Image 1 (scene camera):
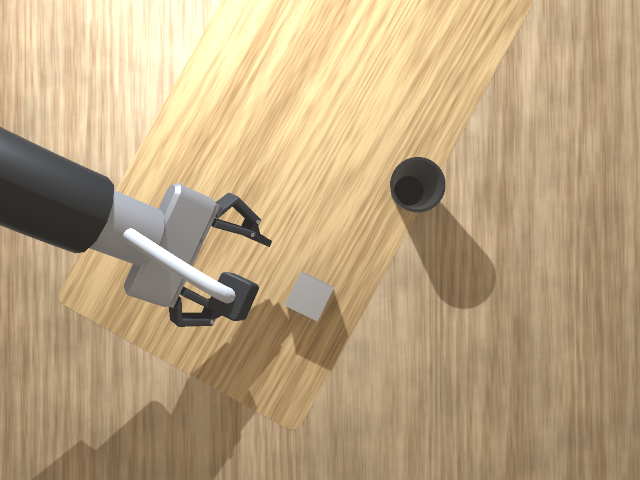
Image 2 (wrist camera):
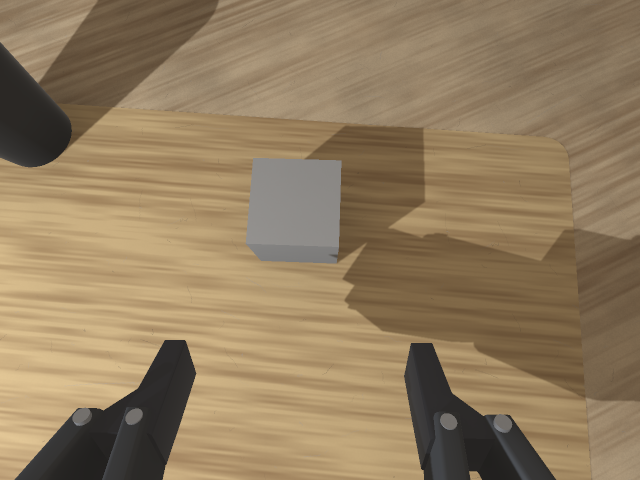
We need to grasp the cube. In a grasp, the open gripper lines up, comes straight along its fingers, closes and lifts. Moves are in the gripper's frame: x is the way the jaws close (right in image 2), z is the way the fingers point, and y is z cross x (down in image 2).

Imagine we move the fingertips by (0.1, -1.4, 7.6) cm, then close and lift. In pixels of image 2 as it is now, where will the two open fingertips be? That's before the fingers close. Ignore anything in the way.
(231, 213) and (387, 214)

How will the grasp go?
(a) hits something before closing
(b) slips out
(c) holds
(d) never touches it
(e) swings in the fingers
c
